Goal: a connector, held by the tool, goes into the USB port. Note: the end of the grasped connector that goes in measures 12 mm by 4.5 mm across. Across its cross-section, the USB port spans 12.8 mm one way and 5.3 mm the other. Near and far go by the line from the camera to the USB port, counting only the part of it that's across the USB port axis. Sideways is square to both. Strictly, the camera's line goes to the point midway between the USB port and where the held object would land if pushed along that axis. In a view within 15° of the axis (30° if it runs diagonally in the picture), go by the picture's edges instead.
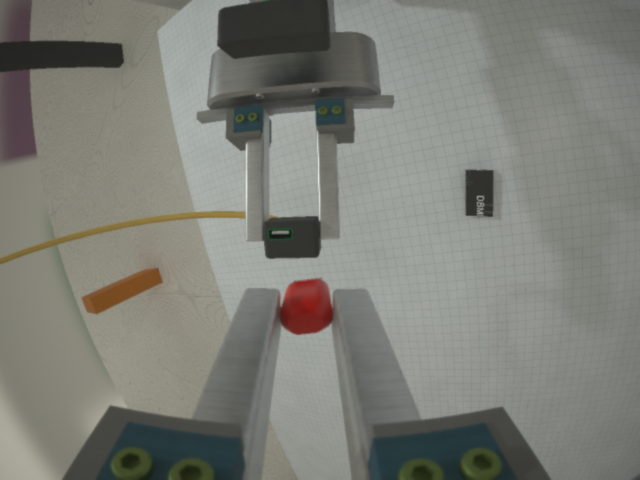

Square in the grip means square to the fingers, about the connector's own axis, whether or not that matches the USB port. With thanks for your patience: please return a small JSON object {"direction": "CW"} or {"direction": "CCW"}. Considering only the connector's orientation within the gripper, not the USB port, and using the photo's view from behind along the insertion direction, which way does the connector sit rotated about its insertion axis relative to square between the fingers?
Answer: {"direction": "CCW"}
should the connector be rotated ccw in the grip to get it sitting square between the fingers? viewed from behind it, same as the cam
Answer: no
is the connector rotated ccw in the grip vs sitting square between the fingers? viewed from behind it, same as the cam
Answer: yes
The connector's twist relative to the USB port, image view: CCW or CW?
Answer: CCW
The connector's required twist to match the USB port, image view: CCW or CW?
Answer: CW
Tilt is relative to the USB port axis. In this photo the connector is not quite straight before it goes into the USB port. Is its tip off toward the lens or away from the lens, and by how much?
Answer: Away from the lens, 8°
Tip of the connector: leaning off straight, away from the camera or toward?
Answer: Away
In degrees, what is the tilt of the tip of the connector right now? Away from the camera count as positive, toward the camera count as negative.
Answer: +8°
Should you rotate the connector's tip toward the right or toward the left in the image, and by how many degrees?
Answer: Toward the right, 2°
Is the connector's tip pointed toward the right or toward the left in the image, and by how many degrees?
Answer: Toward the left, 2°
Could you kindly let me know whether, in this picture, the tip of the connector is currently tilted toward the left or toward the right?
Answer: The tip is tilted toward the left.
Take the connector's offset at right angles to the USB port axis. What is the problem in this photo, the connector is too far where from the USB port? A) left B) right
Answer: B
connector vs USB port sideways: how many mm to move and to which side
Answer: 23.2 mm, left
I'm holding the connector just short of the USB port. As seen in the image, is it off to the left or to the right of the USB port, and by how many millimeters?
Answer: To the right, 23.2 mm
